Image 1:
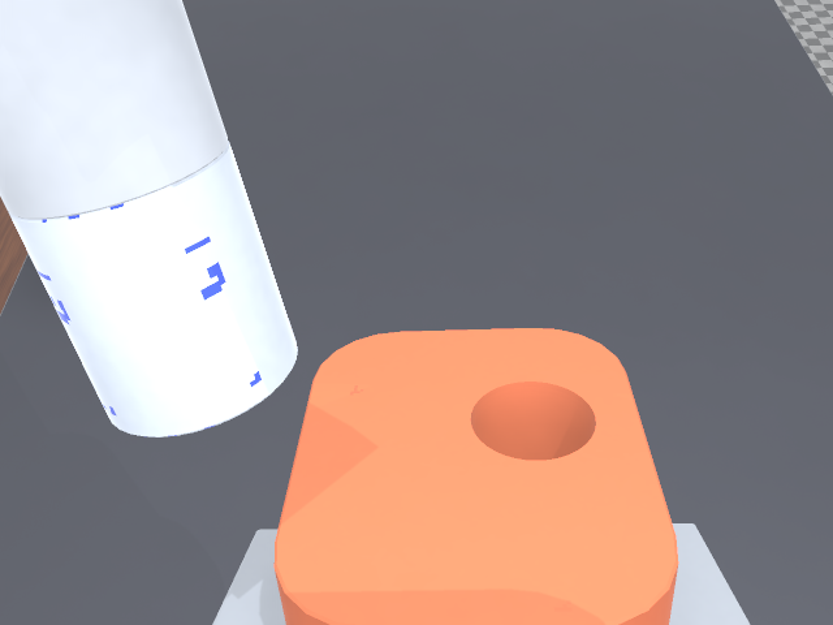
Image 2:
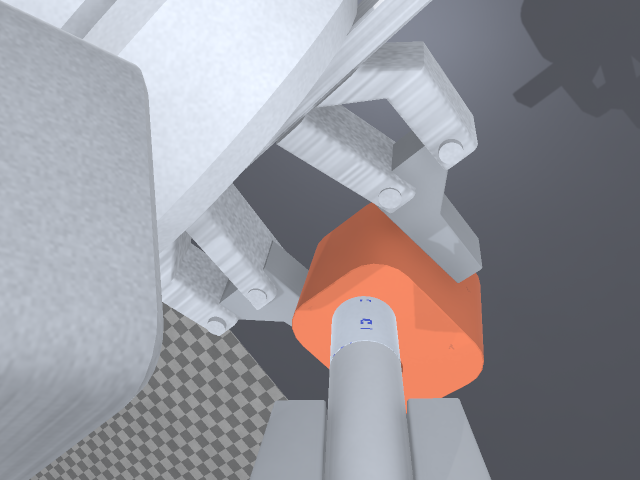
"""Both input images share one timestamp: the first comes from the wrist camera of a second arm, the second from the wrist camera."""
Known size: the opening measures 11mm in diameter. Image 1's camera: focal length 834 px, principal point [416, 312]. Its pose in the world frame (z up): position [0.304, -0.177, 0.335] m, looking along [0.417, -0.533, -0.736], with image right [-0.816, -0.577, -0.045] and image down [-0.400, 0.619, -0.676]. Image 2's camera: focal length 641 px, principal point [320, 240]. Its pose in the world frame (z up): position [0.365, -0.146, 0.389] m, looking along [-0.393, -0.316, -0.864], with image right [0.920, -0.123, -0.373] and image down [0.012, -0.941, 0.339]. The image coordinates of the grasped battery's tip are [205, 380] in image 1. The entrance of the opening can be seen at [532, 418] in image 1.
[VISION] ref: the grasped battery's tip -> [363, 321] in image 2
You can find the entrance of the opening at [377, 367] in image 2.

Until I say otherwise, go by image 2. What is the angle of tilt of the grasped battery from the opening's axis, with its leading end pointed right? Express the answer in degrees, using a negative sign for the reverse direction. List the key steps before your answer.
Leading end at [363, 321]
30 mm back along its center line: [368, 463]
If it were straight, that would be at [334, 474]
The difference has a component of 31.4 px right
At about 8.16 px/mm, that's 31.4 / 8.16 = 3.8 mm
Its tail end leans asin(3.8 / 30) = 7° that way, so its leading end points left
Final answer: -7

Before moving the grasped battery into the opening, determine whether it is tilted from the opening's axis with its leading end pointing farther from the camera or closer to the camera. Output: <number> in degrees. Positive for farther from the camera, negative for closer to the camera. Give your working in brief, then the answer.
Leading end at [363, 321]
30 mm back along its center line: [368, 463]
If it were straight, that would be at [334, 474]
The difference has a component of 15.1 px closer to the camera
At about 5.23 px/mm, that's 15.1 / 5.23 = 2.9 mm
Its tail end leans asin(2.9 / 30) = 6° that way, so its leading end points farther from the camera
Final answer: 6

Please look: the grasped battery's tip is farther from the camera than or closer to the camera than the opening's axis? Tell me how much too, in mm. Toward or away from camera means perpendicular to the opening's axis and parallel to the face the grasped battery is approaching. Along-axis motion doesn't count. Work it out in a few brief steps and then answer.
Image 2: leading end at [363, 321], opening at [377, 367]
Image 1: leading end at [205, 380], opening at [532, 418]
Let g be the gap along the axis, d the offset away from image 2's camera, and s the offset to the right in image 2
s ≈ -3.9 mm
In image 2 it looks -6.8 mm out along the axis: 0.69 g + 0.72 d + 0.01 s = -6.8
In image 1 it looks -17.6 mm across the axis (right is positive): 0.69 d - 0.72 s = -17.6
Solving: g = 21.1 mm, d = -29.6 mm
Final answer: 29.6 mm closer

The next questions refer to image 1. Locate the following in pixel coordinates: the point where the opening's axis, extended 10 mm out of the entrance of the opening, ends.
[534, 323]

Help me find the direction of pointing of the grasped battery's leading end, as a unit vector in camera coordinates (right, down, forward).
[0.21, 0.85, 0.48]

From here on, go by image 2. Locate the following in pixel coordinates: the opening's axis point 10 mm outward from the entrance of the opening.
[372, 401]

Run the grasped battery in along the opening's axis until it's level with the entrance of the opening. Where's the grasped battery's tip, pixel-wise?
[377, 251]
